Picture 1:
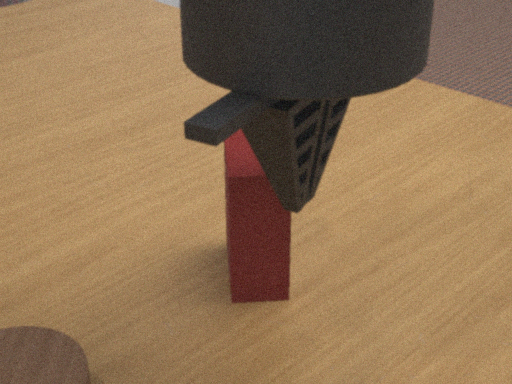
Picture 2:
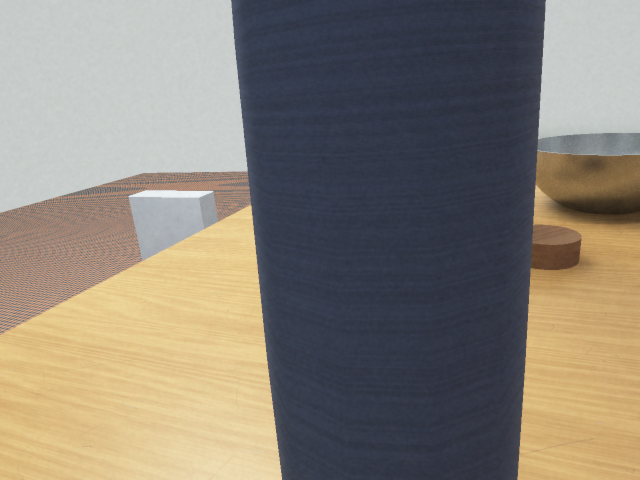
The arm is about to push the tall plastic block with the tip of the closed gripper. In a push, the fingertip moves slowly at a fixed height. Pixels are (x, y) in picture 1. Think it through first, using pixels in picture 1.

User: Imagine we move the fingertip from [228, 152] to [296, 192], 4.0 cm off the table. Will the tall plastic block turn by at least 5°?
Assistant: Center of mass: [255, 212]
Looking along the push, its line passes 1.8 cm left of the center of mass.
Pushing on the left turns it clockwise.
Answer: Yes.
